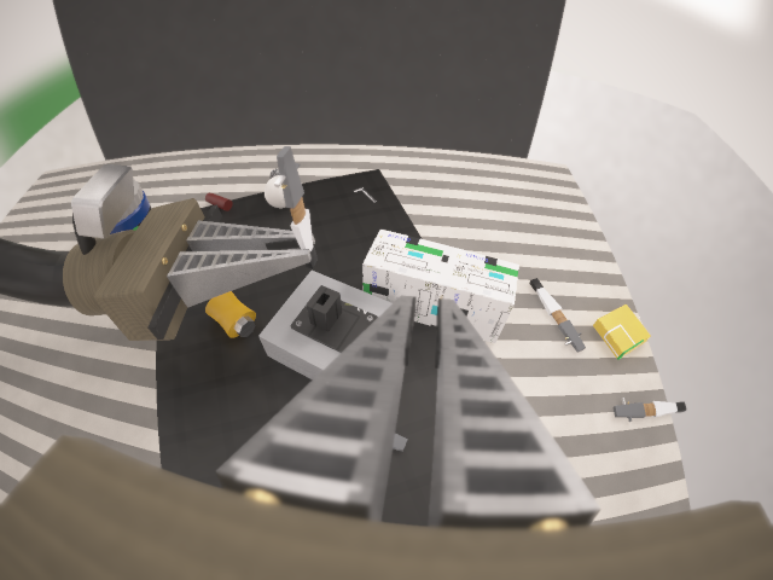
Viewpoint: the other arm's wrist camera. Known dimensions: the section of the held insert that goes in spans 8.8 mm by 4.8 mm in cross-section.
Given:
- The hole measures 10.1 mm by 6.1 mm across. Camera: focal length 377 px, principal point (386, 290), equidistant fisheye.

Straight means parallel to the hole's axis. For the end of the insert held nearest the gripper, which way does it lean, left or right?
left
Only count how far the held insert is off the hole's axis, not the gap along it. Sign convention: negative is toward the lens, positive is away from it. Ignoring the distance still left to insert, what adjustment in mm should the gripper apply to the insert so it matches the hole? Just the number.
-2.8
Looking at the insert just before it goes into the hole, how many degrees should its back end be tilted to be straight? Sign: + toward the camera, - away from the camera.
-3°
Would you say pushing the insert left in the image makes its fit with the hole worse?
Yes
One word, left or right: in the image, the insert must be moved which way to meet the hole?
right
